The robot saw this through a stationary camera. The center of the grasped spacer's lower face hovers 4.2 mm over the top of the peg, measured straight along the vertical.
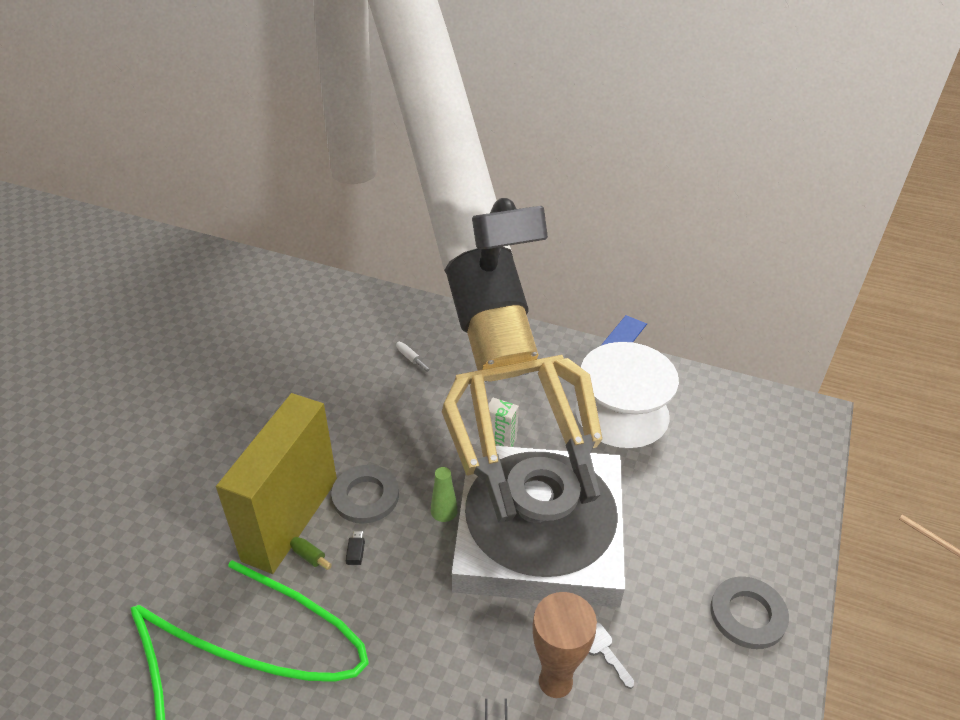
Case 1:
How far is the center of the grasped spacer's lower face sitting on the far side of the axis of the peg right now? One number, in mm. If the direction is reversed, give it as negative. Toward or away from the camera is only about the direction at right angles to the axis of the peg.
-1.1

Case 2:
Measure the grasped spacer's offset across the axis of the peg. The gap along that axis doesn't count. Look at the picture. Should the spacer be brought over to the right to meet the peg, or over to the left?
left

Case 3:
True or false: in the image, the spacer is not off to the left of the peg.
True

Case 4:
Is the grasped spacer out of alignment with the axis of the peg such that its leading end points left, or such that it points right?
left
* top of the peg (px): (536, 492)
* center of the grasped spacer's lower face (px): (542, 491)
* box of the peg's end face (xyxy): [521, 480, 551, 505]
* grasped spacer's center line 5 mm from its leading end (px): (543, 486)
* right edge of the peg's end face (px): (551, 494)
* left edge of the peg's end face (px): (521, 491)
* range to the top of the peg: 62.9 cm
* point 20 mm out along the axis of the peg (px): (537, 475)
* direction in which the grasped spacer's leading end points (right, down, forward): [-0.08, 0.73, 0.67]
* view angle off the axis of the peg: 37.8 degrees
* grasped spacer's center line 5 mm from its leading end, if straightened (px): (543, 487)
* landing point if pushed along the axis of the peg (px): (542, 494)
